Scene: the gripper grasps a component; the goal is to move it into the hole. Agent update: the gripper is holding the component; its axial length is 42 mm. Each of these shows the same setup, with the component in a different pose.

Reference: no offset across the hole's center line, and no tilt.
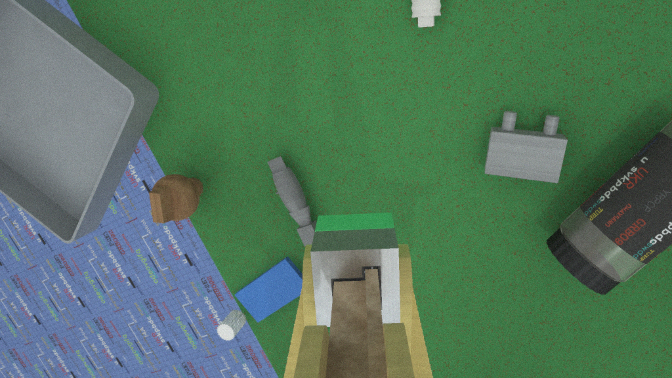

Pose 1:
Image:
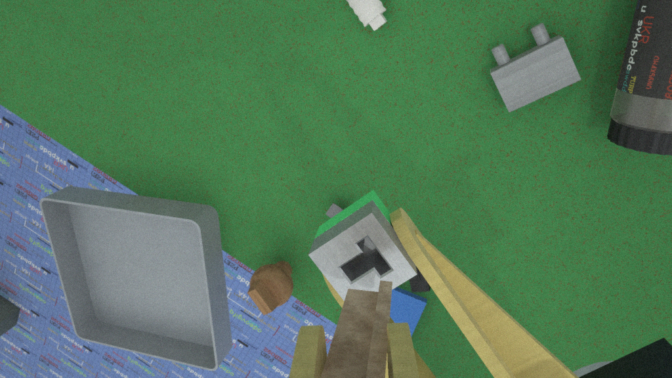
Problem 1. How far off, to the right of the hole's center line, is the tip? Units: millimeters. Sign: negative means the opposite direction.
2.3

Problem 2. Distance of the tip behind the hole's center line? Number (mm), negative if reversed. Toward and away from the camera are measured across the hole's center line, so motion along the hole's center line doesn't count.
3.7

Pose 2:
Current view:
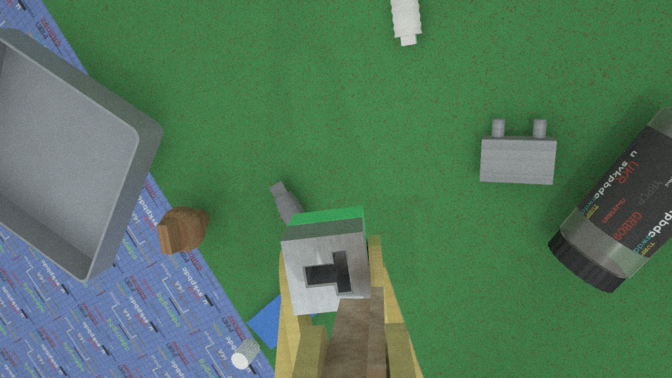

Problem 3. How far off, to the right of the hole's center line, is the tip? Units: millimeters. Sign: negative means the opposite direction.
9.3

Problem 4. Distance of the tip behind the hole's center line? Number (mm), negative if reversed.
4.9

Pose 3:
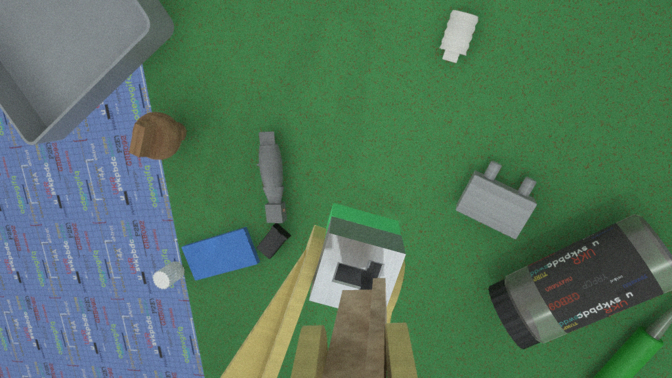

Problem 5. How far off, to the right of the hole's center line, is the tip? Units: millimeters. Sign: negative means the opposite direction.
1.9

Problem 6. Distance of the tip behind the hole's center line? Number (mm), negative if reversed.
-0.6

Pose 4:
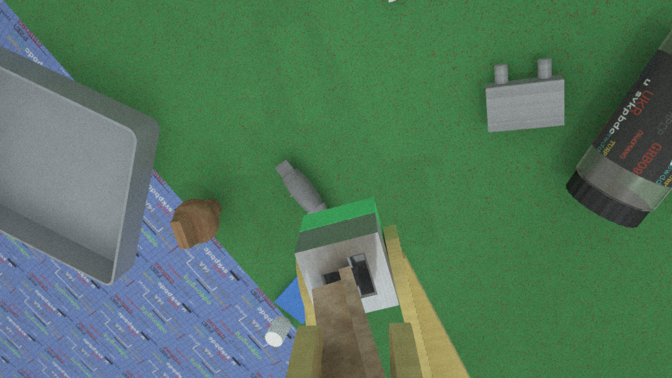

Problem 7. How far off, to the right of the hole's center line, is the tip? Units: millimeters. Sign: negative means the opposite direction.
-2.9

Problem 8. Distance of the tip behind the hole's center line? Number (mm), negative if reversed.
1.8

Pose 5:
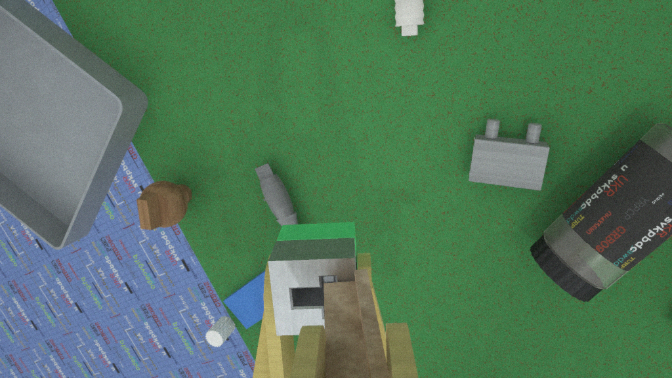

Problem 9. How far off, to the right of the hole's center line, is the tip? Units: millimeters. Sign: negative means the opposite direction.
7.5

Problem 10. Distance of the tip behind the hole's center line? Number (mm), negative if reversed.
-3.4

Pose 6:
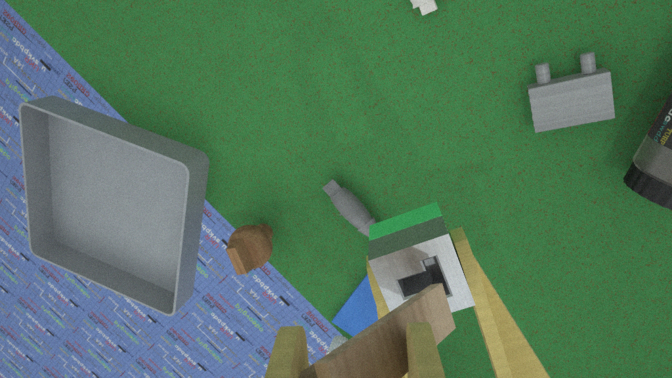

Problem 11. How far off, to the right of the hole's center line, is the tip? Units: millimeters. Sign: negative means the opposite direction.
0.5

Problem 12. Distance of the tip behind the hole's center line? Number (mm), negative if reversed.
1.9

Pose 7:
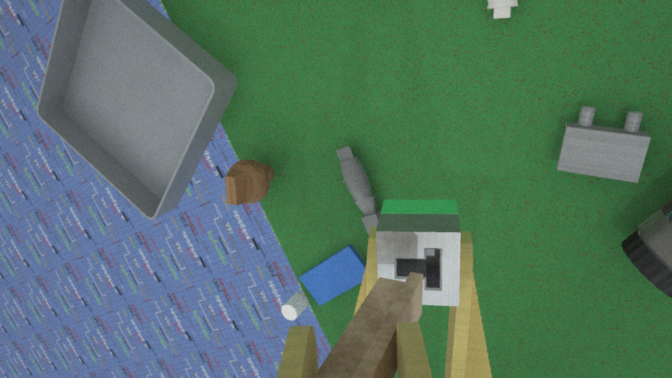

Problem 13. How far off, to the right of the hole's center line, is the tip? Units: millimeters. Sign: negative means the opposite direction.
-3.8

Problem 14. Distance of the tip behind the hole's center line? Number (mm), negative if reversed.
0.5
